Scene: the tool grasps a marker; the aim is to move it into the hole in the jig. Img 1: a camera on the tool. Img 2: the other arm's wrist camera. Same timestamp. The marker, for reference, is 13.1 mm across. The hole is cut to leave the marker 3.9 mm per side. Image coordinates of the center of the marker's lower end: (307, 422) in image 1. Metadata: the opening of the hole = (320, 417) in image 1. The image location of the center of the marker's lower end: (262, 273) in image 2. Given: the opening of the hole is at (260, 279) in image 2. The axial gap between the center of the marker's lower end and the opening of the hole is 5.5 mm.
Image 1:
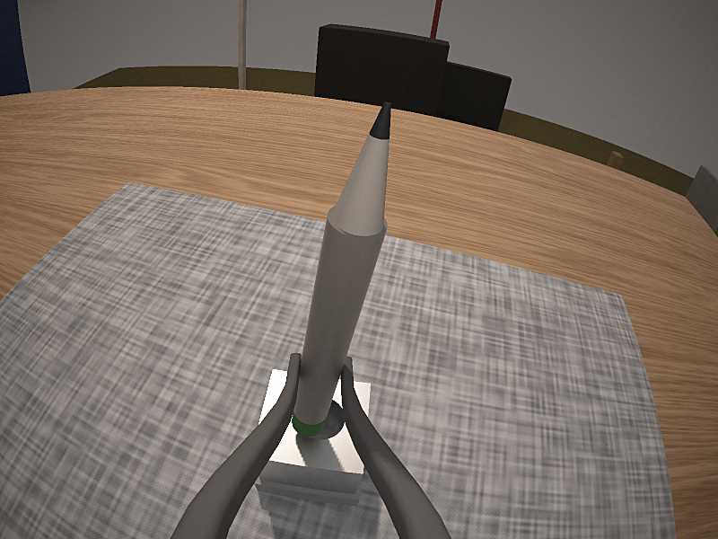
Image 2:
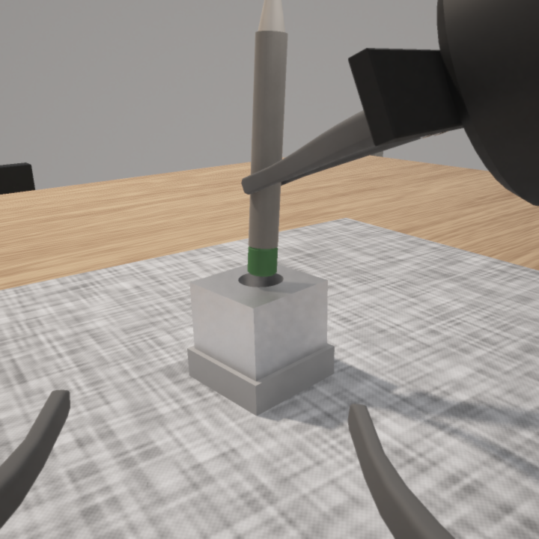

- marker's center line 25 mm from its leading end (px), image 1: (314, 393)
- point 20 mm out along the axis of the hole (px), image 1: (321, 395)
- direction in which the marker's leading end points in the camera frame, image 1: [-0.21, 0.73, 0.65]
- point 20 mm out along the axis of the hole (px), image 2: (259, 237)
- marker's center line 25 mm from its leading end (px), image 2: (264, 217)
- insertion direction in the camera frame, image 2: [0.02, 0.94, 0.33]
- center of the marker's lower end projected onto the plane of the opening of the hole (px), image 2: (262, 284)
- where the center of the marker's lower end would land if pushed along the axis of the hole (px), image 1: (307, 428)

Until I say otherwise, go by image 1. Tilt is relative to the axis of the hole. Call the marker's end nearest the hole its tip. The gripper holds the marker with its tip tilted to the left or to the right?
The tip is tilted to the left.

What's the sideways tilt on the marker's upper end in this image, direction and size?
Right, 6°

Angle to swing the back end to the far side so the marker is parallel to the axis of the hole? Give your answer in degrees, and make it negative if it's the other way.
0

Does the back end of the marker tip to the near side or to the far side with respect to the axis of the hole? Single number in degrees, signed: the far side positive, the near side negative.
0

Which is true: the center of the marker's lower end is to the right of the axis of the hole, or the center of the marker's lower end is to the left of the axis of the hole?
left

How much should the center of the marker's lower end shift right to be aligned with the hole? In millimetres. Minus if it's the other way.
5

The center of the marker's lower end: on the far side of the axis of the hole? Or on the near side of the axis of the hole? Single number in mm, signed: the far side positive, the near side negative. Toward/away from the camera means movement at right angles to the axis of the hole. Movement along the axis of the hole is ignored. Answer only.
-5

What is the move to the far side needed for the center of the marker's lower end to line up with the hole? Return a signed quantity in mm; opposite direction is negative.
5
